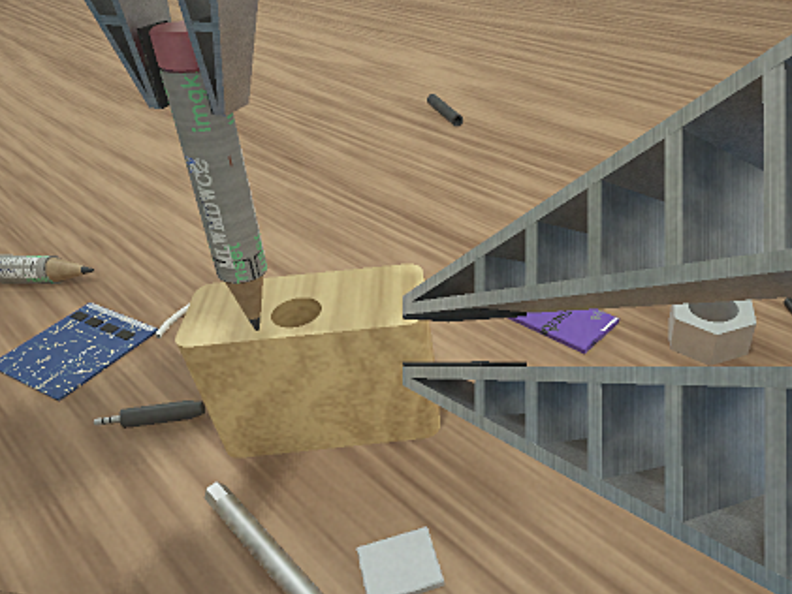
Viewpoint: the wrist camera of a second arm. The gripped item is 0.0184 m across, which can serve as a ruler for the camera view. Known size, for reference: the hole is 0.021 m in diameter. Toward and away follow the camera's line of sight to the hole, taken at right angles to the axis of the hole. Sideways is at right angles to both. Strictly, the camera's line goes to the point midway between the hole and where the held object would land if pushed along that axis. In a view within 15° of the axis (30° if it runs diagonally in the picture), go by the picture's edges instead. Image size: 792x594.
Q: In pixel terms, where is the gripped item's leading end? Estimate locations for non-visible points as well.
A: (257, 329)
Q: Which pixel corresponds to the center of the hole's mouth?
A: (296, 312)
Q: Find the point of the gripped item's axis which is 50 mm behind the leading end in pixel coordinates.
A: (228, 213)
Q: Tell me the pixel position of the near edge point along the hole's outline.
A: (301, 325)
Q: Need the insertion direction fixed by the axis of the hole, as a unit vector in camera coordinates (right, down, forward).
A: [0.06, 0.76, 0.65]
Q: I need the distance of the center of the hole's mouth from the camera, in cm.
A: 28.3 cm
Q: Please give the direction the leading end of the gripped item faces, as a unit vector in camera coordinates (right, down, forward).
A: [0.00, 0.79, 0.61]
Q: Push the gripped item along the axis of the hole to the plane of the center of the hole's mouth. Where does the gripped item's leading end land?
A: (258, 331)
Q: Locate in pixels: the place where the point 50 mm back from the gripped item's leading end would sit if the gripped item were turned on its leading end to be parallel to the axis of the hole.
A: (217, 217)
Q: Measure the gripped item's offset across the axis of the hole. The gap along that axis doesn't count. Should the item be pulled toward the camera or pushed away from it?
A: pushed
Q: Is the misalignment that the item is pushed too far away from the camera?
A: No
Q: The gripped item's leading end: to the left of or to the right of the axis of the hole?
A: left
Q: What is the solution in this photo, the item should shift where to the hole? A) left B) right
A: B
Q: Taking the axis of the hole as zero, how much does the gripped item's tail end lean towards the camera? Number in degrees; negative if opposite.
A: -1.3
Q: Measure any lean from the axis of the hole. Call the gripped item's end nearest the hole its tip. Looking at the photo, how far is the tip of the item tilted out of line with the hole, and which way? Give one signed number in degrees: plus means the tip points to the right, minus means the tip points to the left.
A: -4.3°
